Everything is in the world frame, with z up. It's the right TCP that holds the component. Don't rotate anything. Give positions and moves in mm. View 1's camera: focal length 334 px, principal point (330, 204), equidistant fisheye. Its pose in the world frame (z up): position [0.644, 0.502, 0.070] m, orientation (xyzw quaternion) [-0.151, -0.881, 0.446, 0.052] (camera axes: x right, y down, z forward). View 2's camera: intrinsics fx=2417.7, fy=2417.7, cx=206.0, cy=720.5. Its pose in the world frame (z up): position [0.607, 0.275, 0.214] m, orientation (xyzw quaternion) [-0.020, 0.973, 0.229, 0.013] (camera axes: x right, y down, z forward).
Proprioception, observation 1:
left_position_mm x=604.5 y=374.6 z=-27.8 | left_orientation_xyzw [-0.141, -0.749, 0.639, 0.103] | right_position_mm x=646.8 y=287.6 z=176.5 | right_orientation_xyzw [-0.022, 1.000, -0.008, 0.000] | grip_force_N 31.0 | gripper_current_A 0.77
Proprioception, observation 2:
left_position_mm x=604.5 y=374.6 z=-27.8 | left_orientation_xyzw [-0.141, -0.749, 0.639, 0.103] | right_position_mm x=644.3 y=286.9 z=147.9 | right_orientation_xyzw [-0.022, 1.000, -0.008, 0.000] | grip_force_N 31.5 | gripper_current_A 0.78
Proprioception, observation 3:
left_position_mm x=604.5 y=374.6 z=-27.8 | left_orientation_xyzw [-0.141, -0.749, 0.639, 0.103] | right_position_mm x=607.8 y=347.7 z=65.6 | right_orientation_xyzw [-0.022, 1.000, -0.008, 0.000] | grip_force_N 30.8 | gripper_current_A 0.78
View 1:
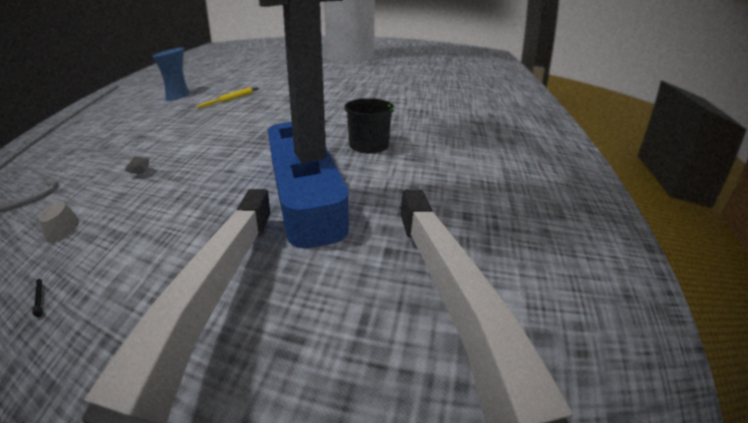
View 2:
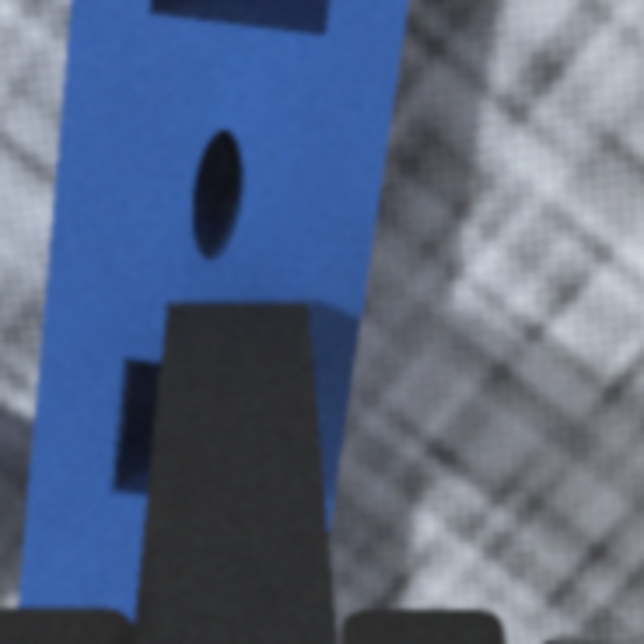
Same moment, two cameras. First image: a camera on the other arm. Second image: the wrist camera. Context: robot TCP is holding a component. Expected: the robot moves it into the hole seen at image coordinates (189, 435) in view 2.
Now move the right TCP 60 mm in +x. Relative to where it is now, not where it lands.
x=60.0 y=0.0 z=0.0

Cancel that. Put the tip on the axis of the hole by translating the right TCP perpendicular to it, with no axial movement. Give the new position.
x=612.4 y=355.6 z=65.6
